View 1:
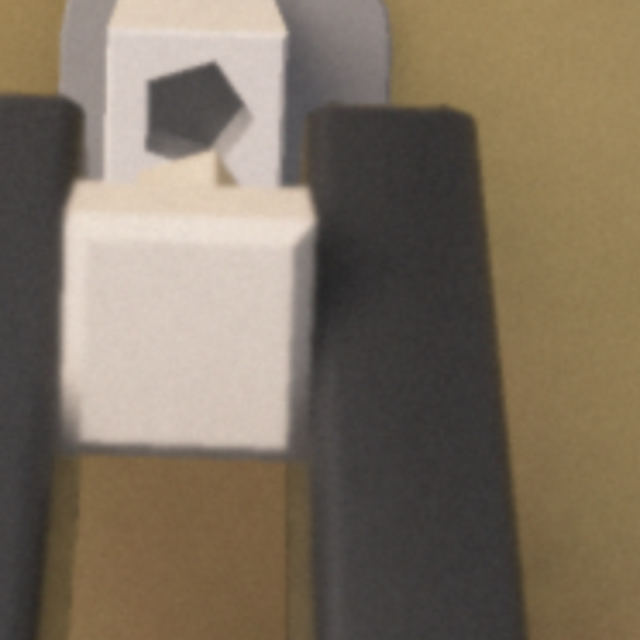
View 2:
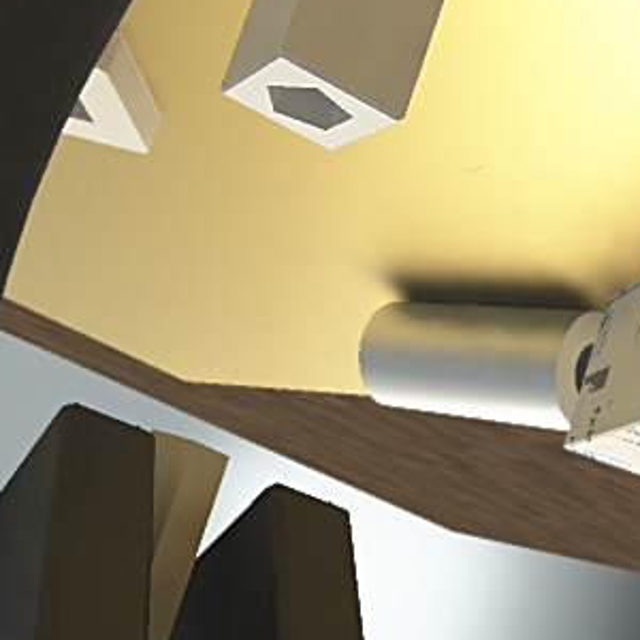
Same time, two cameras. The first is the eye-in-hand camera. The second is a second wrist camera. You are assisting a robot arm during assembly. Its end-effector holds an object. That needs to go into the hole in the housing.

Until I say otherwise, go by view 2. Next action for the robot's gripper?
It's lined up and straight, so push it straight in.
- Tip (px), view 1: x=192, y=212
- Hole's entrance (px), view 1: x=195, y=117
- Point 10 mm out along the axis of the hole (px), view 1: x=195, y=139
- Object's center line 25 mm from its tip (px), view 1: x=187, y=327
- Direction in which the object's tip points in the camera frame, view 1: [0.02, -0.10, 0.99]
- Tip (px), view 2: x=189, y=443
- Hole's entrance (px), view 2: x=307, y=107
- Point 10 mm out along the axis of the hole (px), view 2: x=274, y=198
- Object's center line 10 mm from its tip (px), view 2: x=155, y=544
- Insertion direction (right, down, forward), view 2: [0.34, -0.93, 0.14]
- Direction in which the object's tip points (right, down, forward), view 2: [0.33, -0.93, 0.14]
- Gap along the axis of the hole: 35.5 mm
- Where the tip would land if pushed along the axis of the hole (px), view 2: x=308, y=108
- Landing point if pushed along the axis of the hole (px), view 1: x=192, y=114

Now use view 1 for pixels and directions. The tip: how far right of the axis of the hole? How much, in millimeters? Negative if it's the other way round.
-0.2

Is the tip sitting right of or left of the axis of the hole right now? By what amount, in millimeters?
Left, 0.2 mm
